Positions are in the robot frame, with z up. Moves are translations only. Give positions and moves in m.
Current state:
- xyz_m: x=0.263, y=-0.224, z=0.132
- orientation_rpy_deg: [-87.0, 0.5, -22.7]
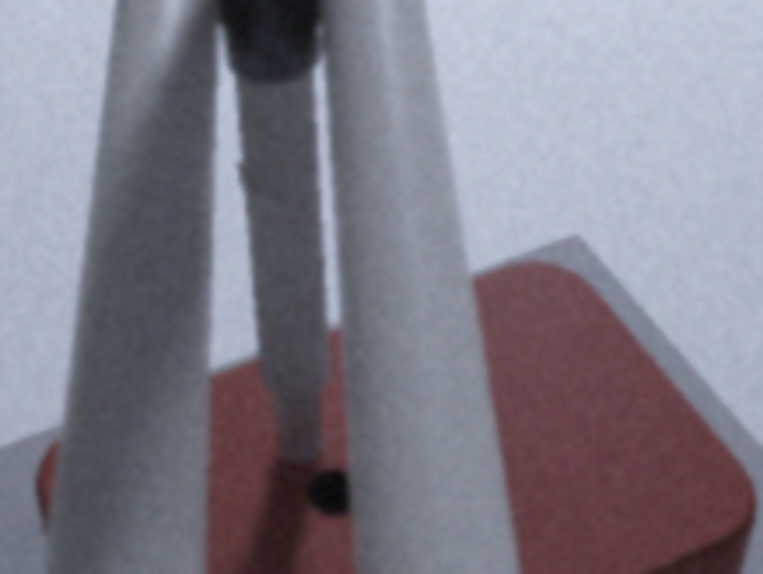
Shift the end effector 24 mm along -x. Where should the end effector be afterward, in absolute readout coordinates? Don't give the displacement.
x=0.239, y=-0.224, z=0.132

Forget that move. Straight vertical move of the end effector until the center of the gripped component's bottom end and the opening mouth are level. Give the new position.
x=0.263, y=-0.224, z=0.132
